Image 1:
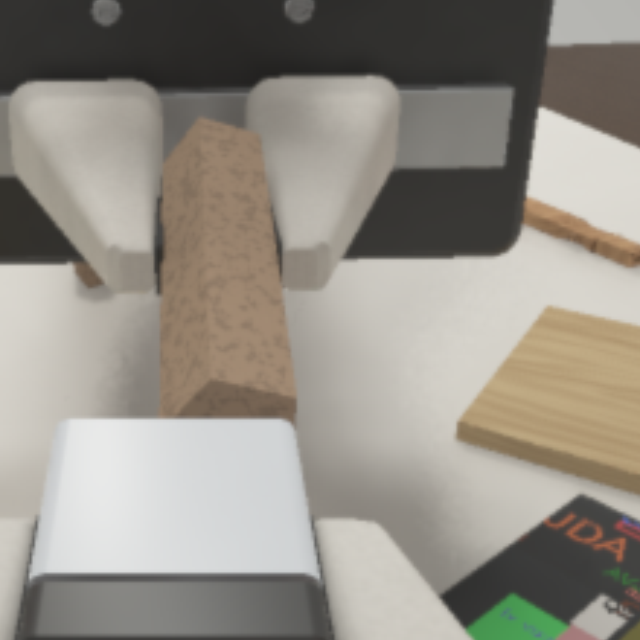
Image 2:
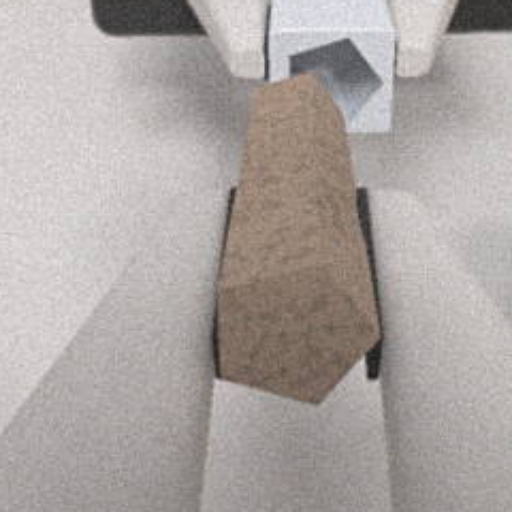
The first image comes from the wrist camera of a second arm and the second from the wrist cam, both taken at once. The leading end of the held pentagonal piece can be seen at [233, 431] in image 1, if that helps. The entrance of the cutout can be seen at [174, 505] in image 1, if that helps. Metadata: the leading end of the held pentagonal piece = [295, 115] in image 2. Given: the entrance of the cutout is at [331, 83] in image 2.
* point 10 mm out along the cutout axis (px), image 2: [334, 114]
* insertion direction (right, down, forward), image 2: [0.00, -0.45, 0.89]
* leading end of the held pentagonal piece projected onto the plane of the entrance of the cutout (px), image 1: [240, 503]
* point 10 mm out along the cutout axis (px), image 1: [174, 436]
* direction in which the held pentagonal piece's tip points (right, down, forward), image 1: [0.00, 0.65, -0.76]
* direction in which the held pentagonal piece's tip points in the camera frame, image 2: [0.00, -0.31, 0.95]
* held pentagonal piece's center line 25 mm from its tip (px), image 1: [223, 276]
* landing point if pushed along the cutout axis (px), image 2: [296, 82]
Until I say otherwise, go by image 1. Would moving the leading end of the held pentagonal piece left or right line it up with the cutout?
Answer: left
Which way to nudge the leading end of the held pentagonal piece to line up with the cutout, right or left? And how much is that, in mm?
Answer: 5.7 mm left
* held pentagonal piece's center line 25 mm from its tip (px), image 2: [294, 191]
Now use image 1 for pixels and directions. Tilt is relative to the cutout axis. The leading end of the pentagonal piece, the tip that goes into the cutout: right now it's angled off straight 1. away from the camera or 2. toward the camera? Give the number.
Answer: 1
